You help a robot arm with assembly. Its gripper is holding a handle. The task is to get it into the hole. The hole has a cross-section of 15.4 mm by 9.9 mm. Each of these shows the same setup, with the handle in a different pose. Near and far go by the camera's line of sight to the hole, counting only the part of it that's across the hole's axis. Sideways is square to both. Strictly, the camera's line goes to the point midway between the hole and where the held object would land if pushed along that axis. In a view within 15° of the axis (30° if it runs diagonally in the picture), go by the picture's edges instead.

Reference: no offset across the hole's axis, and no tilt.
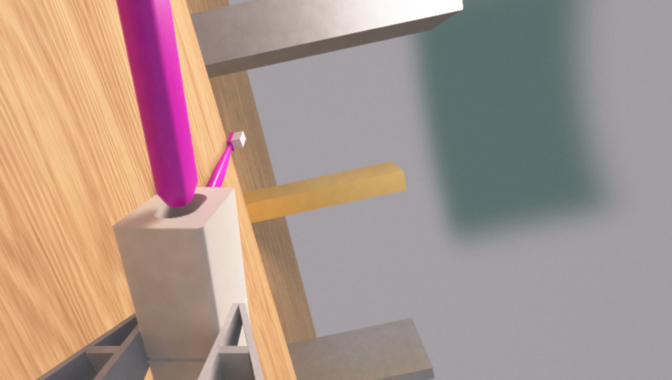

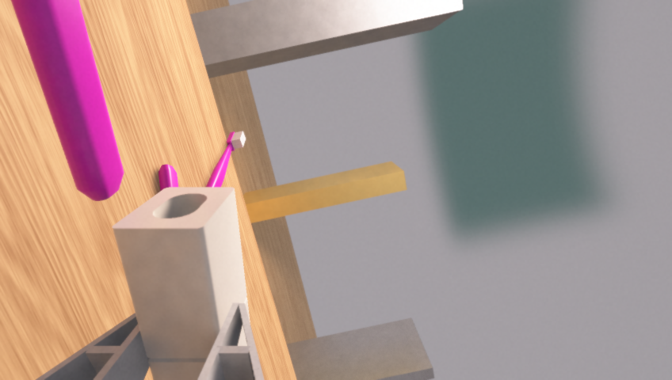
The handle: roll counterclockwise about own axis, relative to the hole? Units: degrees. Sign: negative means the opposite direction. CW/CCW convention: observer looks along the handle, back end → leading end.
0
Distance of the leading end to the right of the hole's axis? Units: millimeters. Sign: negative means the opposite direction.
-15.4
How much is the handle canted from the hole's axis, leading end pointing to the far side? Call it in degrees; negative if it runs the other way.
9
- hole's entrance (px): [181, 204]
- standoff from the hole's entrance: 1.5 mm

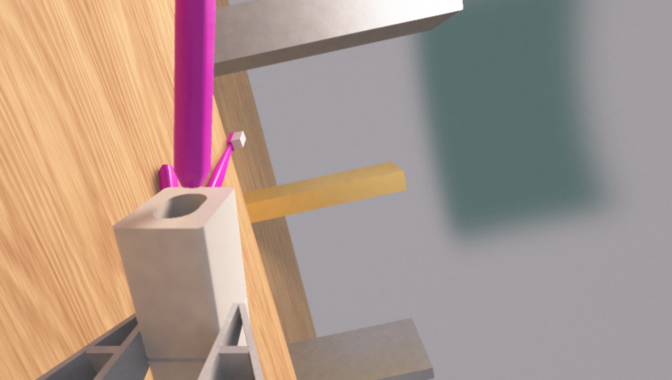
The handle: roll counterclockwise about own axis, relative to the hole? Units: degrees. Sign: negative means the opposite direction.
6
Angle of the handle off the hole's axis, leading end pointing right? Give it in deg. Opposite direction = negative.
-9
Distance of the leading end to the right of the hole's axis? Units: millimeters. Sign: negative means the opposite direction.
3.3
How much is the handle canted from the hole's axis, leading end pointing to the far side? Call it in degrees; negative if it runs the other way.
-7
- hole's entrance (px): [181, 204]
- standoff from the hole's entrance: 3.5 mm

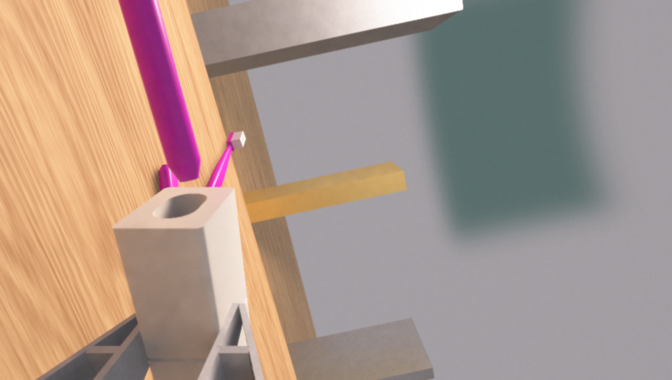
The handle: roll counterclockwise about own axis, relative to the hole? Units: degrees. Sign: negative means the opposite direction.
27
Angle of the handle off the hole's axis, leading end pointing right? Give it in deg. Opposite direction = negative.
6
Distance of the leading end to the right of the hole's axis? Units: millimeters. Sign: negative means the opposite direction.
2.6
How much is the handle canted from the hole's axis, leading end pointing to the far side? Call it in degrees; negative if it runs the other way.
-10
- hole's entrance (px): [181, 204]
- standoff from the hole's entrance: 7.1 mm

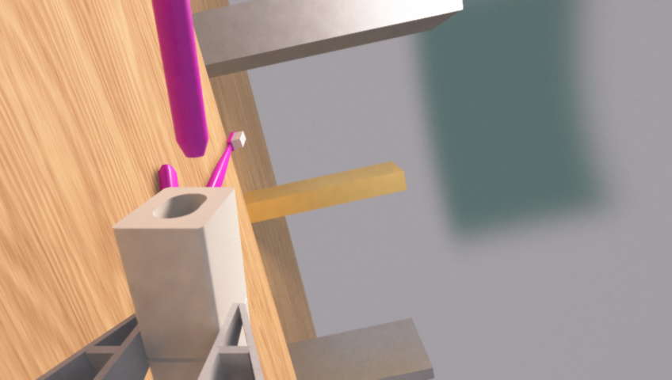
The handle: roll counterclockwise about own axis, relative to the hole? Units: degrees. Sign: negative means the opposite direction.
23
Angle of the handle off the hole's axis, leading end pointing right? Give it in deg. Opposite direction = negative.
0
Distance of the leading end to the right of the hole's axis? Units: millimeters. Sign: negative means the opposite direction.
4.8
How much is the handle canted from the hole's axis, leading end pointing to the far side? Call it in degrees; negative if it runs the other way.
0
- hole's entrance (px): [181, 204]
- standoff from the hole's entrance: 12.0 mm

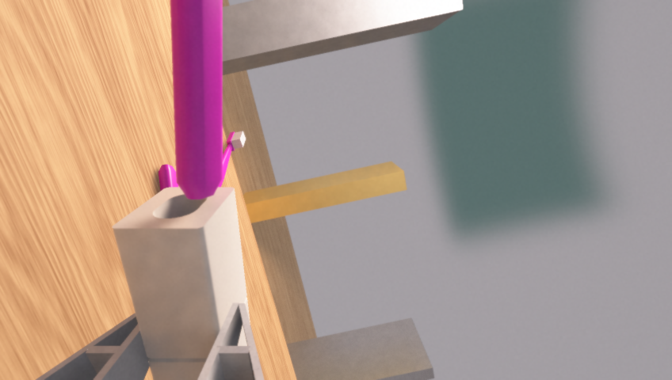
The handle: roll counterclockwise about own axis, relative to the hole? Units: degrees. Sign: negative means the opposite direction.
-15
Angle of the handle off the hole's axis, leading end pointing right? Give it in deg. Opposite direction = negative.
-7
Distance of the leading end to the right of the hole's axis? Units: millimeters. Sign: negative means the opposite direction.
4.6
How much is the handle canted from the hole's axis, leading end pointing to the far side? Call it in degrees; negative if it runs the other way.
-5
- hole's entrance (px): [181, 204]
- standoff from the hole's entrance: 2.2 mm

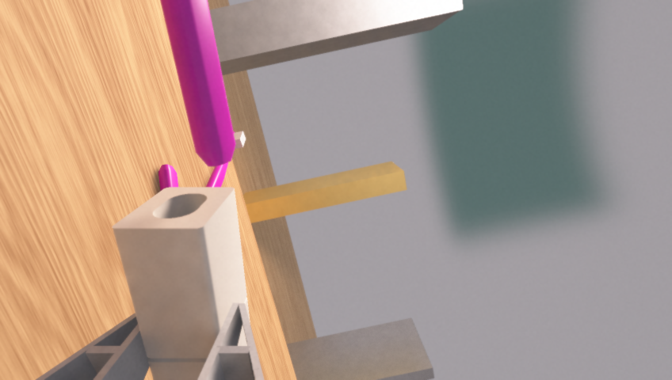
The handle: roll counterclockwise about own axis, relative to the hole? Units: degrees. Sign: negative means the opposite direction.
-12
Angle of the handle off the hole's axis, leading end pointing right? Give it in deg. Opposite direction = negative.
4
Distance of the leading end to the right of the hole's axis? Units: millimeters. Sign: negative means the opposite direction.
10.4
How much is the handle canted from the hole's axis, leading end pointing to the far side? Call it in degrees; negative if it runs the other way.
-7
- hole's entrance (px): [181, 204]
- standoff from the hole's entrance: 8.1 mm

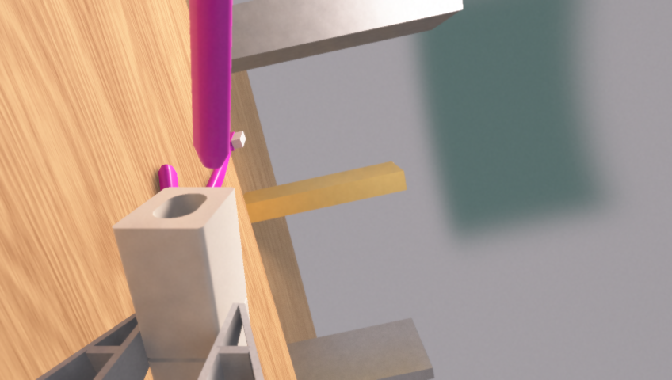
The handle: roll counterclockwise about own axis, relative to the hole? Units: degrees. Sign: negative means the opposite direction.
34
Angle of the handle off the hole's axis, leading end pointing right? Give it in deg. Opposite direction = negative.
-7
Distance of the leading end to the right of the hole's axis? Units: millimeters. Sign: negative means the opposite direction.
8.2
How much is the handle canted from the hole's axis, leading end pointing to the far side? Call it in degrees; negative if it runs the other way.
6
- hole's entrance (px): [181, 204]
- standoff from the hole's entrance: 9.0 mm
